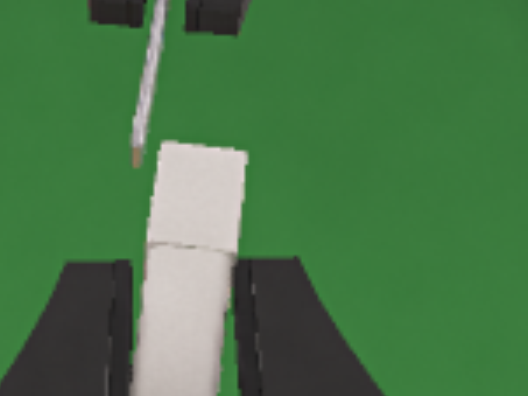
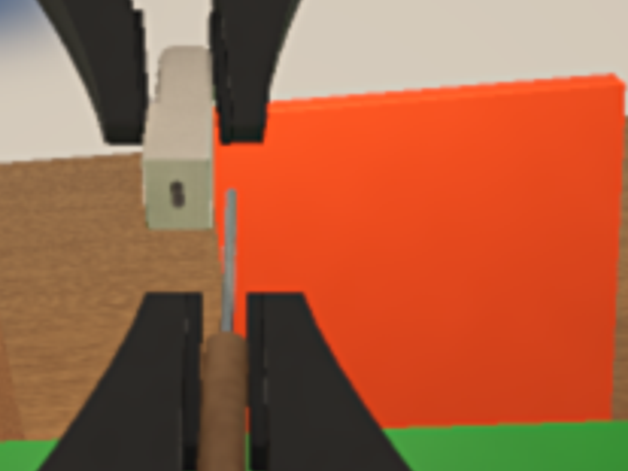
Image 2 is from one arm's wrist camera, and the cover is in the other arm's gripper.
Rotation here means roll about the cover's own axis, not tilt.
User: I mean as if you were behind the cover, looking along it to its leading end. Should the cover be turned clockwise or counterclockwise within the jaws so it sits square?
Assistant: counterclockwise

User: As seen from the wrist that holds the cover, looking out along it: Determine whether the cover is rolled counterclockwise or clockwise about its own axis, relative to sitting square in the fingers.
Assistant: clockwise

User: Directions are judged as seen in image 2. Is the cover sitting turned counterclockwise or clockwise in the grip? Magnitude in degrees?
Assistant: counterclockwise, 5°
